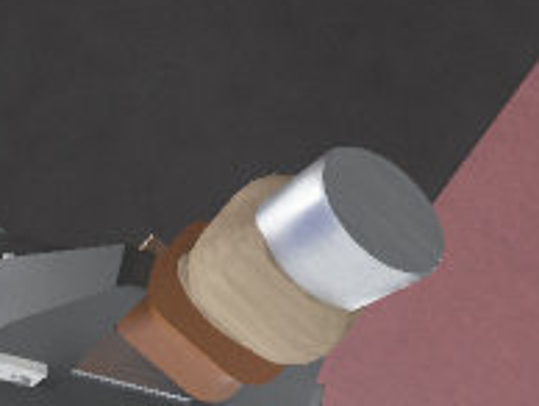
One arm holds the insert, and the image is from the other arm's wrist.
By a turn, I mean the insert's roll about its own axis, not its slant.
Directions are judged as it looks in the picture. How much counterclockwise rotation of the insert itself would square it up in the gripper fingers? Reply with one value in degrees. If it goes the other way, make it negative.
+26
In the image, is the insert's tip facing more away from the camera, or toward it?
toward
